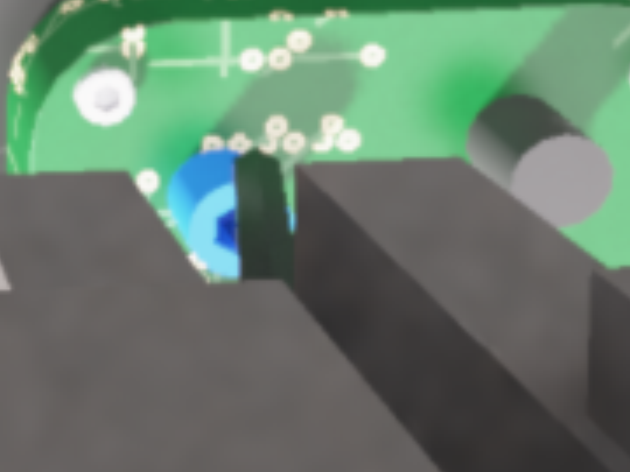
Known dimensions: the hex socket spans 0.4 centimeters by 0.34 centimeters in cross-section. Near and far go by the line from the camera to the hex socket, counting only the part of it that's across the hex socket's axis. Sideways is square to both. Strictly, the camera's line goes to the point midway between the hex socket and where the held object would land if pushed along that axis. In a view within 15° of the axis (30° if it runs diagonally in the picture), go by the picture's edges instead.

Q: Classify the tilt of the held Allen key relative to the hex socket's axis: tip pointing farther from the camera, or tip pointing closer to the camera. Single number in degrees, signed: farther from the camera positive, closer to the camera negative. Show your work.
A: Tip at (256, 171)
20 mm back along its center line: (265, 250)
If it were straight, that would be at (371, 330)
The difference has a component of 106.7 px closer to the camera
At about 15.14 px/mm, that's 106.7 / 15.14 = 7.0 mm
Its back end leans asin(7.0 / 20) = 20° that way, so its tip points farther from the camera
Final answer: 20
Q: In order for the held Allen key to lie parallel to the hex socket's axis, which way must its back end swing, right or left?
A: Right
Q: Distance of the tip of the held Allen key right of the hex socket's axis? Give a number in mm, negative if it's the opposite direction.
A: 3.3
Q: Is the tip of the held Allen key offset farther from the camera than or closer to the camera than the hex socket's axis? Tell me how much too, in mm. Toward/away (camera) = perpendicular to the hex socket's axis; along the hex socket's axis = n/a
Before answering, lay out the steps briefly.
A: Tip at (256, 171), hex socket at (241, 229)
Gap along the axis ≈ 2.7 mm
Pushed straight in, it lands at (244, 153)
Its miss has a component of 63.7 px closer to the camera
Scale that way ≈ 12.37 px/mm
Offset = 63.7 / 12.37 = 5.1 mm
Final answer: Closer, 5.1 mm
